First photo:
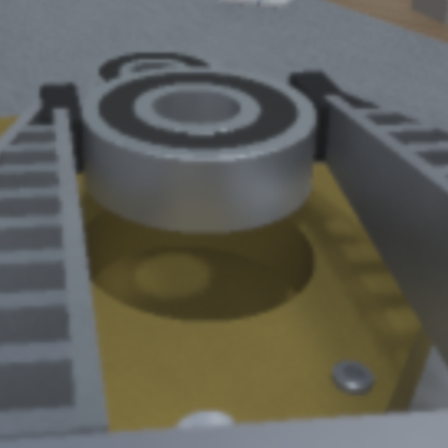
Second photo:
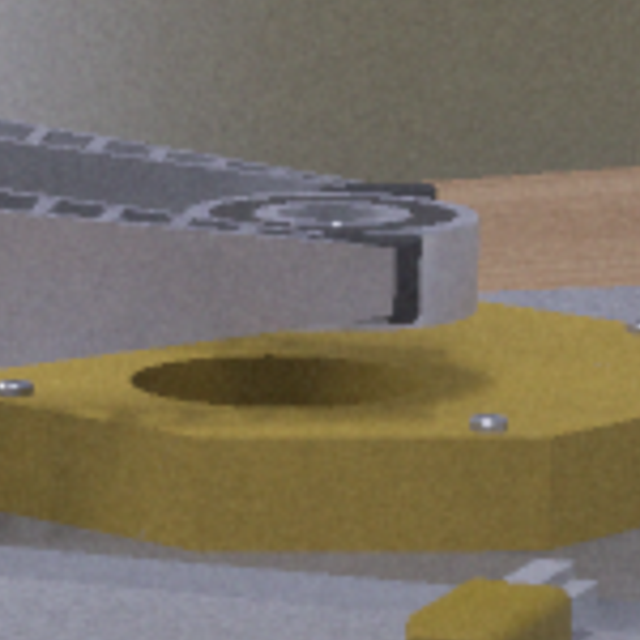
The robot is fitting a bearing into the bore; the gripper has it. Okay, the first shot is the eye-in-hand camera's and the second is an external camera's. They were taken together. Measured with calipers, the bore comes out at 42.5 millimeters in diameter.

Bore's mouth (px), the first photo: (194, 247)
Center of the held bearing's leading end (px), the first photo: (195, 172)
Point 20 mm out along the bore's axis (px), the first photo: (196, 148)
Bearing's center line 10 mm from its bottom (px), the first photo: (196, 123)
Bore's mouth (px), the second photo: (275, 380)
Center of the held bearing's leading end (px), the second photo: (330, 306)
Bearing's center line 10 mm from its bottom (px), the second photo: (332, 236)
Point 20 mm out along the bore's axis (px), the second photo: (278, 242)
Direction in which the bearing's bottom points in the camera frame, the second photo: [0.00, 0.95, 0.31]
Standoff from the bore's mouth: 11.2 mm
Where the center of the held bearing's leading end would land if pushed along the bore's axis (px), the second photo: (329, 383)
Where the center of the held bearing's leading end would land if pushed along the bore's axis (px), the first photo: (193, 224)
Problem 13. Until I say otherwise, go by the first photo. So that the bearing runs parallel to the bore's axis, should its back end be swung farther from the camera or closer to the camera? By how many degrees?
0 degrees
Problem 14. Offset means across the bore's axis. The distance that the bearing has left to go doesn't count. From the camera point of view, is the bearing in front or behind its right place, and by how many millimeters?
Behind, 7.9 mm
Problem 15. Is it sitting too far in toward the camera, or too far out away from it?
Too far out away from it
